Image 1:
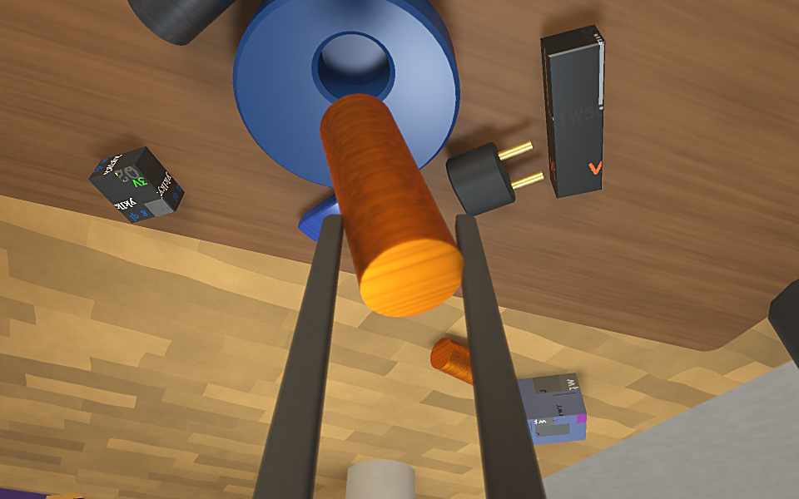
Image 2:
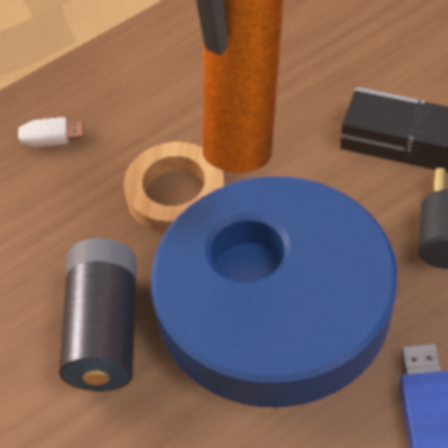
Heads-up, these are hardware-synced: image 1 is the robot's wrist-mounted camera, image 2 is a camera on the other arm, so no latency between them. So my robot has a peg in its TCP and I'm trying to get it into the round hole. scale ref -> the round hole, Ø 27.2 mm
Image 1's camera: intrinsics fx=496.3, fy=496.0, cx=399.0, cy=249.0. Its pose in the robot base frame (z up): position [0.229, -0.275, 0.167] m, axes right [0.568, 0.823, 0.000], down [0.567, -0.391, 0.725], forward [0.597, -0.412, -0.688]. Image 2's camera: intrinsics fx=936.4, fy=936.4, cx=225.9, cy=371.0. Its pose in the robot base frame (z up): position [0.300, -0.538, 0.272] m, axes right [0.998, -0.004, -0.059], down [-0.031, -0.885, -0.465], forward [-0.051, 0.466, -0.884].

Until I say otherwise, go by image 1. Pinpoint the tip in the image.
(357, 129)

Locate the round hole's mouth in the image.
(353, 73)

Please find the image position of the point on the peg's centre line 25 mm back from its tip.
(374, 174)

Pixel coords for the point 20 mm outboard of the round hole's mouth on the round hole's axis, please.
(349, 101)

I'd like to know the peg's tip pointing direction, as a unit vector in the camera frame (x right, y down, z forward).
[-0.24, -0.66, 0.71]

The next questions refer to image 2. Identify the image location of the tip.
(237, 151)

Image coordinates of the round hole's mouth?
(247, 247)

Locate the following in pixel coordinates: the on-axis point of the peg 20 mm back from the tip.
(239, 97)

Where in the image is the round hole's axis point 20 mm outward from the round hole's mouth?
(244, 213)

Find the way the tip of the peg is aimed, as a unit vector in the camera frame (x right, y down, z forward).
[-0.03, 0.66, 0.75]

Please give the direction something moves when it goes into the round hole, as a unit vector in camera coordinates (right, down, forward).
[0.06, 0.46, 0.88]

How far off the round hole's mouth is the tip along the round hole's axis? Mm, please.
44.6 mm

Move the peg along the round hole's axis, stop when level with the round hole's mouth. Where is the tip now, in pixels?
(243, 233)

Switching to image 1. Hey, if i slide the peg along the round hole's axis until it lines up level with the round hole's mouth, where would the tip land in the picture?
(364, 61)

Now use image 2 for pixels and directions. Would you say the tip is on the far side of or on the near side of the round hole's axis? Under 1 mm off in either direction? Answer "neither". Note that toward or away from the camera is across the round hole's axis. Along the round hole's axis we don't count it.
Far side

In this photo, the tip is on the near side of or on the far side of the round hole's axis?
Far side

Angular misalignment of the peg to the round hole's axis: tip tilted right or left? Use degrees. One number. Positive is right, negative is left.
-5

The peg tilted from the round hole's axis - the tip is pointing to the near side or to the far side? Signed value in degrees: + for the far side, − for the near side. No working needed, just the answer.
-13

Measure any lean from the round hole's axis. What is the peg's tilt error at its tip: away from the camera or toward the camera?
The tip is off by 13° toward the camera.
